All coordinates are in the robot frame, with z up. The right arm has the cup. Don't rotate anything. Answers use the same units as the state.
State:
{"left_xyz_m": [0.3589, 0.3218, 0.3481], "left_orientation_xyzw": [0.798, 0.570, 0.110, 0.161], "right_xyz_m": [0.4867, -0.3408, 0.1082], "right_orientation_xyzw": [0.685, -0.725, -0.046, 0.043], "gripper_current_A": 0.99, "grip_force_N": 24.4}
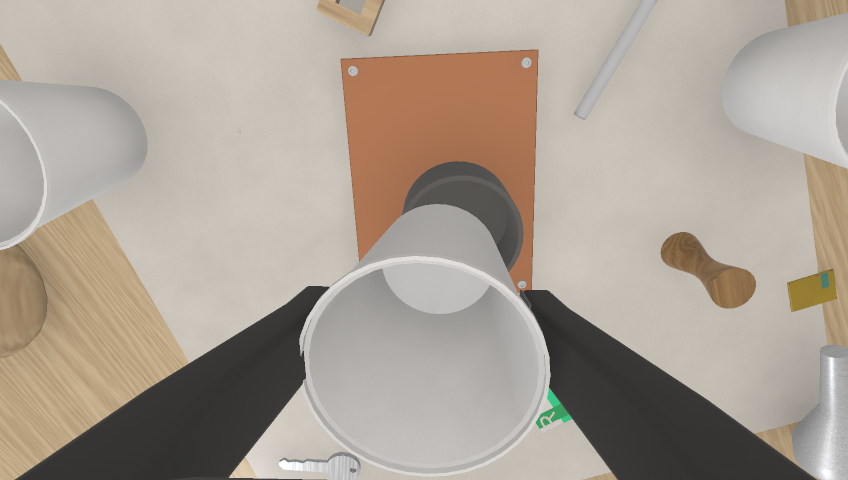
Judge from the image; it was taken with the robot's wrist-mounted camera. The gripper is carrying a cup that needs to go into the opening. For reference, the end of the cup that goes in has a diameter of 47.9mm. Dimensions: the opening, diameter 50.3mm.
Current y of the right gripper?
-0.3408 m
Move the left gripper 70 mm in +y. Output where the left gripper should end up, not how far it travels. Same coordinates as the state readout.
[0.3589, 0.3918, 0.3481]
